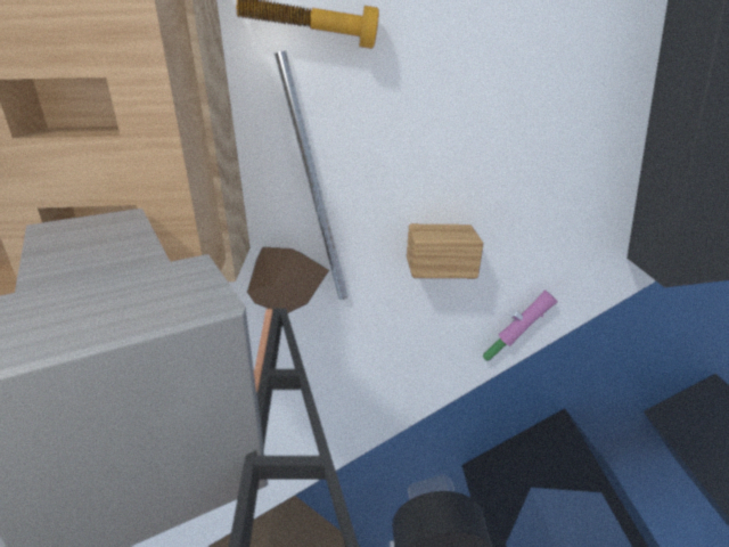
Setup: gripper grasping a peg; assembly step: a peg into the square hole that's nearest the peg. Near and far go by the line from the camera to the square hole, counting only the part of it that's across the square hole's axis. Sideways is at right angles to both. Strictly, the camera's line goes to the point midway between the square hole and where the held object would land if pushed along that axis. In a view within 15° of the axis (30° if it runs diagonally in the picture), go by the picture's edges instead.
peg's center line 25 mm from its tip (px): (105,291)

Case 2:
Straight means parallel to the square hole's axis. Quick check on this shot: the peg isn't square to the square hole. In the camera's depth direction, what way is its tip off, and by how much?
Away from the camera, 23°
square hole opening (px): (99,251)
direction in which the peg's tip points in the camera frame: [-0.50, -0.37, 0.78]
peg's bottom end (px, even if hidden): (99,261)

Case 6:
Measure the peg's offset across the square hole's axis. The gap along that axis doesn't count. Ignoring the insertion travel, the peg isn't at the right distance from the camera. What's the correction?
Move it farther from the camera.

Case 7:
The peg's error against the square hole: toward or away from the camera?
Toward
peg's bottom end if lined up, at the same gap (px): (87,262)
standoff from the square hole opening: 9.1 mm
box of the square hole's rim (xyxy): [37, 205, 156, 293]
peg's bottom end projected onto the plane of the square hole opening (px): (111,250)

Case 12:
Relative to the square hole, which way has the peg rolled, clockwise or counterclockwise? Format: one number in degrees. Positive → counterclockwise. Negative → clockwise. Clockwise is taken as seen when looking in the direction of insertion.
-1
